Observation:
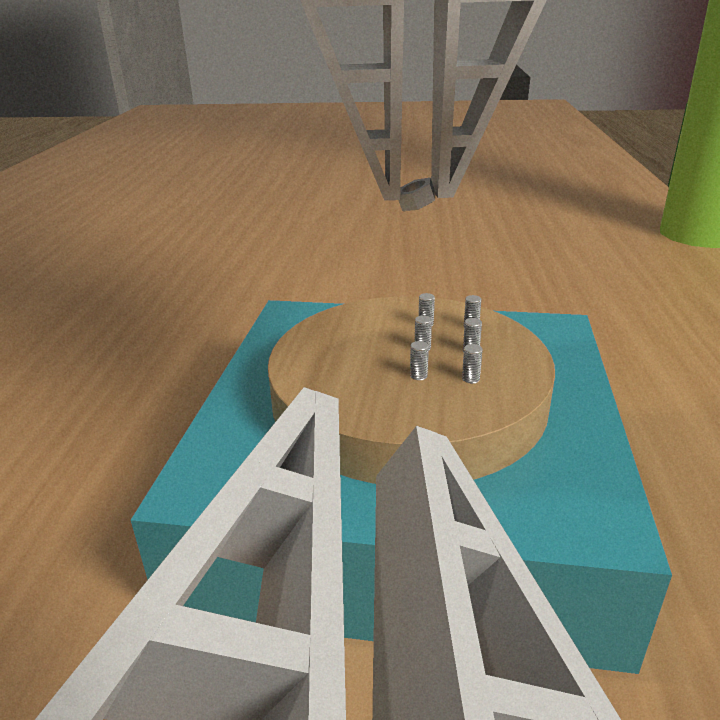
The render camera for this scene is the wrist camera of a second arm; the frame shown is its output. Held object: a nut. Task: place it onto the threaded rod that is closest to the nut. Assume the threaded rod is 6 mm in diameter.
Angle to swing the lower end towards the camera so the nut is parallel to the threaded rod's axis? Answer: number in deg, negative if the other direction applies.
3
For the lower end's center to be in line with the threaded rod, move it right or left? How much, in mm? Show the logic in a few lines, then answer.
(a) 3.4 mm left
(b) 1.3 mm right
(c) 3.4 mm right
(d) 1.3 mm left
Lower end at (419, 203), threaded rod at (419, 345)
Gap along the axis ≈ 46.6 mm
Pushed straight on, it lands at (415, 346)
Its miss has a component of 4.0 px left
Scale that way ≈ 3.13 px/mm
Offset = 4.0 / 3.13 = 1.3 mm
Answer: b
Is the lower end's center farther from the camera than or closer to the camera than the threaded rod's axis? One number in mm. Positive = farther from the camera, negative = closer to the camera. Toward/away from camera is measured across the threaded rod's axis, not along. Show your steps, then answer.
Lower end at (419, 203), threaded rod at (419, 345)
Gap along the axis ≈ 46.6 mm
Pushed straight on, it lands at (415, 346)
Its miss has a component of 1.4 px closer to the camera
Scale that way ≈ 1.54 px/mm
Offset = 1.4 / 1.54 = 0.9 mm
Answer: -0.9
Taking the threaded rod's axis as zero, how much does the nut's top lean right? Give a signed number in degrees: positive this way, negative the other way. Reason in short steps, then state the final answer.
Lower end at (419, 203)
10 mm back along its center line: (407, 169)
If it were straight, that would be at (420, 167)
The difference has a component of 12.6 px left
At about 3.65 px/mm, that's 12.6 / 3.65 = 3.5 mm
Its top leans asin(3.5 / 10) = 20° that way, so its lower end points right
Answer: -20
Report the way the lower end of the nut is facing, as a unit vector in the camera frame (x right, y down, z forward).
[0.37, 0.79, 0.49]
